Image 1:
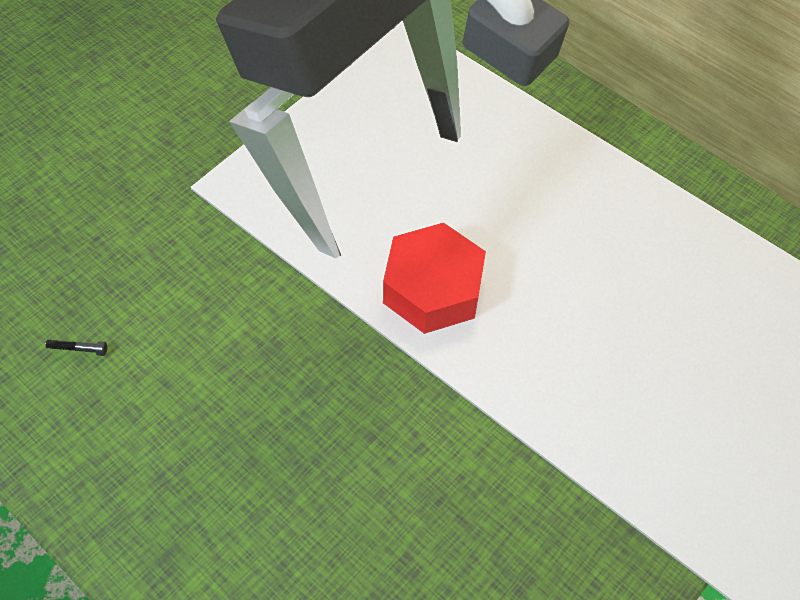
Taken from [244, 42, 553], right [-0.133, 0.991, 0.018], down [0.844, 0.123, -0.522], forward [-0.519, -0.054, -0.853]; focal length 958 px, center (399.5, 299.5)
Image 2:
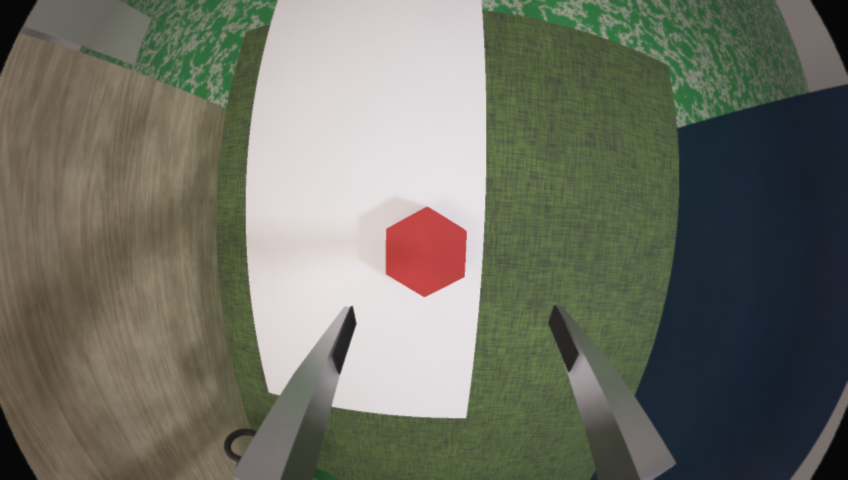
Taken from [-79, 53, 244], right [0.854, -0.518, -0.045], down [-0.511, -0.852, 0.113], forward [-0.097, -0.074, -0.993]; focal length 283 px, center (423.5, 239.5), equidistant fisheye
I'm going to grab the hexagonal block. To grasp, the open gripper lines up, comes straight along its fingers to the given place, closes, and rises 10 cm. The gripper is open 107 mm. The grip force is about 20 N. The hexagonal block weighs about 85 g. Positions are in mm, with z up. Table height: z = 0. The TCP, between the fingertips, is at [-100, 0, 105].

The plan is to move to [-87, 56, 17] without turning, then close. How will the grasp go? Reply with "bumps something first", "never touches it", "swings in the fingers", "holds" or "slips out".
slips out
